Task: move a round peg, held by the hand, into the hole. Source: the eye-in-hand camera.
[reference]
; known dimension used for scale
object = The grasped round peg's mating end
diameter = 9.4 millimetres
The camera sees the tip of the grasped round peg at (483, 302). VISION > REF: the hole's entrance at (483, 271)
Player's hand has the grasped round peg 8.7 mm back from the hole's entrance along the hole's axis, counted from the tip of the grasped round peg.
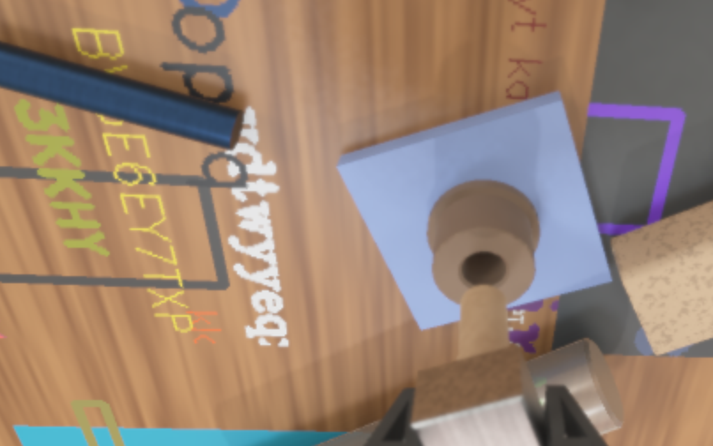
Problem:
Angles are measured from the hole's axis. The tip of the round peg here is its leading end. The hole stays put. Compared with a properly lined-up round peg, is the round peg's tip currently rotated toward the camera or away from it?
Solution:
The tip is rotated 5° away from the camera.
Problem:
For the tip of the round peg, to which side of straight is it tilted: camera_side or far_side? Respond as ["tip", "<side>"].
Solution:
["tip", "far_side"]
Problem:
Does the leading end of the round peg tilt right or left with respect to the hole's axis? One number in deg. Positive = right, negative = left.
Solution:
0
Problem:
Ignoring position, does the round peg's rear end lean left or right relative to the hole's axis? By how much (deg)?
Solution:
0°
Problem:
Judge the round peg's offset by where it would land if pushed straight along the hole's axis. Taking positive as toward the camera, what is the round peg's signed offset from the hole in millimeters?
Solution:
-1 mm
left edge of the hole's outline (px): (461, 271)
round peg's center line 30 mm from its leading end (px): (484, 413)
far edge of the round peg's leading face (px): (483, 319)
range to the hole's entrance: 13.6 cm
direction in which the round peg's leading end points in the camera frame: [-0.04, -0.46, 0.89]
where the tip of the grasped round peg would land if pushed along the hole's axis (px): (483, 275)
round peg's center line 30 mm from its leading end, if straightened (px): (484, 425)
